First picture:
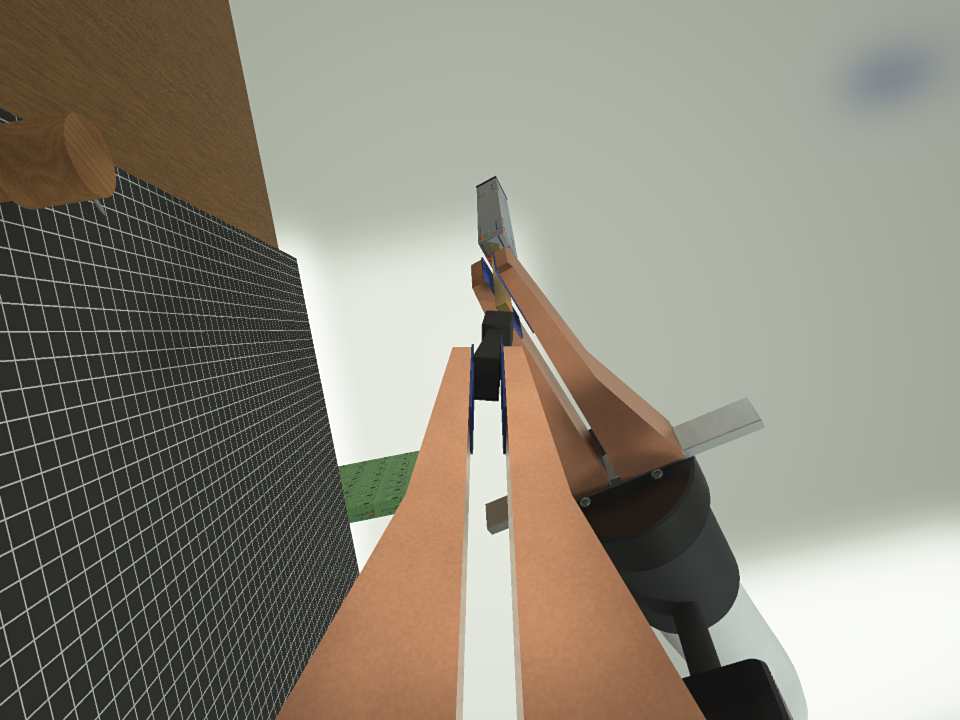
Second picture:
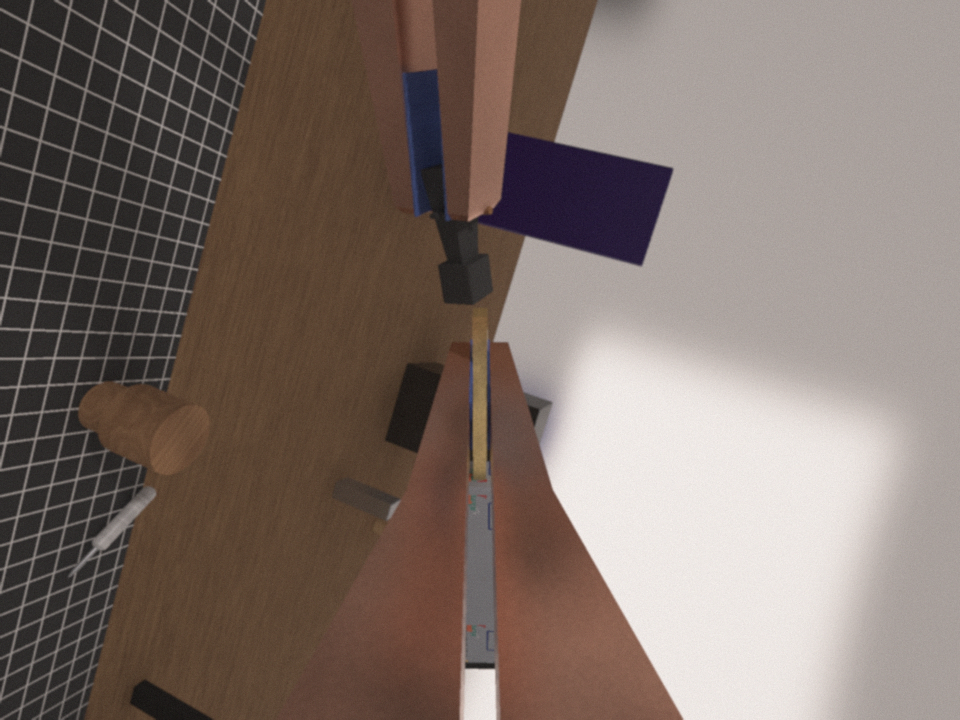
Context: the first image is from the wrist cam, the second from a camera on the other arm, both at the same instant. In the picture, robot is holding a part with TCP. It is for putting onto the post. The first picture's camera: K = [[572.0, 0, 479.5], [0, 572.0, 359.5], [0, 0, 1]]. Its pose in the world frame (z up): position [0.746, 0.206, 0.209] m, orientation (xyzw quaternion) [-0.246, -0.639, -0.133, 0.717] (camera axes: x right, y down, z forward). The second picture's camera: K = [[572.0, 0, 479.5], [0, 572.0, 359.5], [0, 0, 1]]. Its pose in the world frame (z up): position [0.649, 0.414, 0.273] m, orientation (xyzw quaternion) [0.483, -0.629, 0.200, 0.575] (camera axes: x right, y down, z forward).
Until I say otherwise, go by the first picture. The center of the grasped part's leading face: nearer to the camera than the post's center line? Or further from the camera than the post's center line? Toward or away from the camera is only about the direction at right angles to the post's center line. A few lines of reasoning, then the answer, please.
The first picture: leading end at (499, 325), post at (504, 311)
The second picture: leading end at (468, 297), post at (480, 312)
Let g be the gap along the axis, d the offset away from the first picture's camera, and s the offset to the right in the first picture
s ≈ -2.0 mm
In the first picture it looks 4.3 mm out along the axis: 0.45 g + 0.89 d + 0.01 s = 4.3
In the second picture it looks 3.7 mm out along the axis: 0.91 g - 0.38 d - 0.16 s = 3.7
Solving: g = 4.7 mm, d = 2.5 mm
So: further
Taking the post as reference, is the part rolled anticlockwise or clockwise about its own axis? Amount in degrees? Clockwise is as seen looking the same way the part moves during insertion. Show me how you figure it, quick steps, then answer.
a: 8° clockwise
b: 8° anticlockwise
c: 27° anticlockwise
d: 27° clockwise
Across its leading end, its midline runs from (485, 324) to (513, 326)
Matched to the post, that would run from (487, 330) to (512, 320)
So it's rolled about 27° clockwise
So: d
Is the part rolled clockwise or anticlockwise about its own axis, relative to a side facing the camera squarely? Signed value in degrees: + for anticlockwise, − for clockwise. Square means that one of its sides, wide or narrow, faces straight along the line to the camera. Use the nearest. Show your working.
Across its leading end, its midline runs from (485, 324) to (513, 326)
Square to the camera, that would run from (486, 322) to (513, 328)
So it's rolled about 12° anticlockwise
So: 12
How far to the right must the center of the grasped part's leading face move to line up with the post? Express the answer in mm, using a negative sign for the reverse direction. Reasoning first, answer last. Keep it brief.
Leading end at (499, 325), post at (504, 311)
Gap along the axis ≈ 4.7 mm
Pushed straight on, it lands at (498, 318)
Its miss has a component of 6.3 px to the left
Scale that way ≈ 3.08 px/mm
Offset = 6.3 / 3.08 = 2.0 mm
So: 2.0
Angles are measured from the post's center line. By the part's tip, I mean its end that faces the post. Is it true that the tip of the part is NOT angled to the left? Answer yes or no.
yes
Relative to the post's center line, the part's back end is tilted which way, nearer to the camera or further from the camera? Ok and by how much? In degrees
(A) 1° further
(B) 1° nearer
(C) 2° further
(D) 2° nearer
D
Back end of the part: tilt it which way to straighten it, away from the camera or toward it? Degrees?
Away from the camera, 2°
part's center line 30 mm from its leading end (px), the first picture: (486, 375)
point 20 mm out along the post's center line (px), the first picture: (507, 342)
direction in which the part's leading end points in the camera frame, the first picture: [0.15, -0.51, 0.85]
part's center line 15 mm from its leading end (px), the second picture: (460, 238)
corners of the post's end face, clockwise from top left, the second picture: (473, 307), (487, 308), (487, 317), (472, 316)
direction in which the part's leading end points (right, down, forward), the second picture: [0.13, 0.90, 0.41]
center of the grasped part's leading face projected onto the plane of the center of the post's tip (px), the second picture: (469, 314)
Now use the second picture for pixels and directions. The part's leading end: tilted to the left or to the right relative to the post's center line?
right
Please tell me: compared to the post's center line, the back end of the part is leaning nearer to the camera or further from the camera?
further
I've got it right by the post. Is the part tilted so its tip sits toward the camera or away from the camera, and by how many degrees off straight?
Tip toward the camera, 5°
